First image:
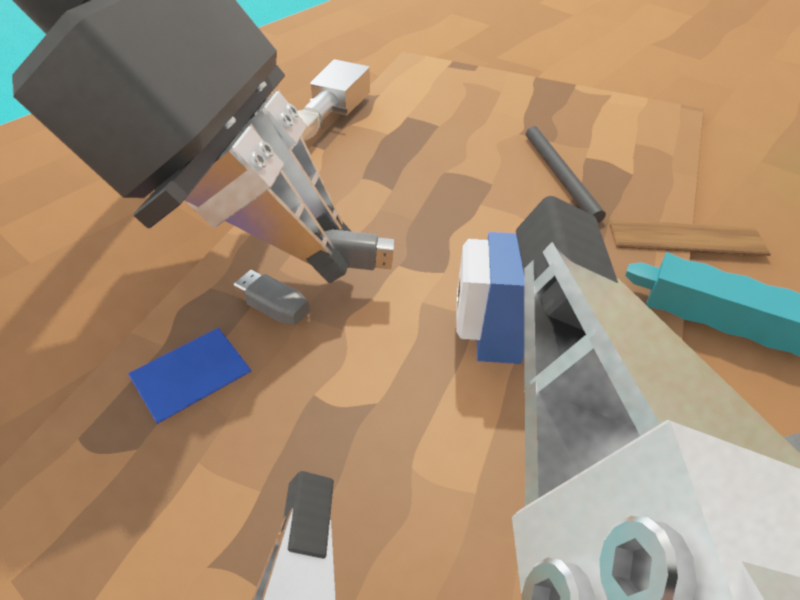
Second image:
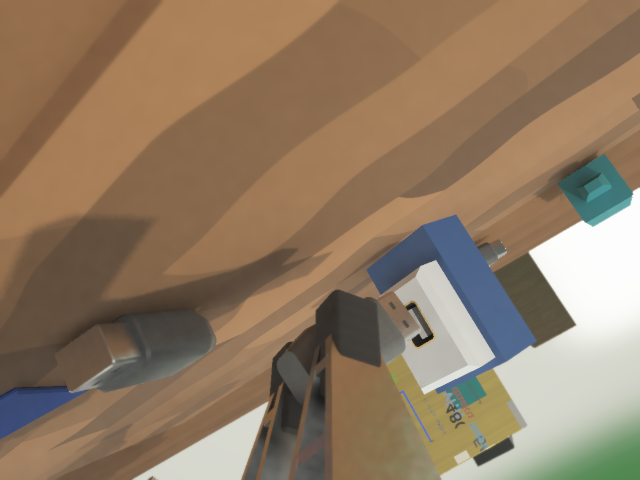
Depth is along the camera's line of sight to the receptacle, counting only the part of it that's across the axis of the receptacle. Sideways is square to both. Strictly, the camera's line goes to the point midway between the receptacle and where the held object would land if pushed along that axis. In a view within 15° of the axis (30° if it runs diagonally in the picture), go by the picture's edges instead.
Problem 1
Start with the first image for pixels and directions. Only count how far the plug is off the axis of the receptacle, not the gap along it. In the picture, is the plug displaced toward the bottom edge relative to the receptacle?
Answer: No
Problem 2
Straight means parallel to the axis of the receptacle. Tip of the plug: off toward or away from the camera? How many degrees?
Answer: Away, 3°
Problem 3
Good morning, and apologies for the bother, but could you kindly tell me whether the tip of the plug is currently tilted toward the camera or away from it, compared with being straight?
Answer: Away
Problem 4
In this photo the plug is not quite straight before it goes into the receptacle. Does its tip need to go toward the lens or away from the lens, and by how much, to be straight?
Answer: Toward the lens, 3°
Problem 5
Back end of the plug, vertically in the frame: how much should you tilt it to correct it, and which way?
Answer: 3°, down
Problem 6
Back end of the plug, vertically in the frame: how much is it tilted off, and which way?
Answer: 3°, up
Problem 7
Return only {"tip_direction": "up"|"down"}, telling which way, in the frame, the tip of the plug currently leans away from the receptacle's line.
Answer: {"tip_direction": "down"}
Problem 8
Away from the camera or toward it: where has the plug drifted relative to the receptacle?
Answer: Away from it
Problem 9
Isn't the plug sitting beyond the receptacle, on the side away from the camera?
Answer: Yes
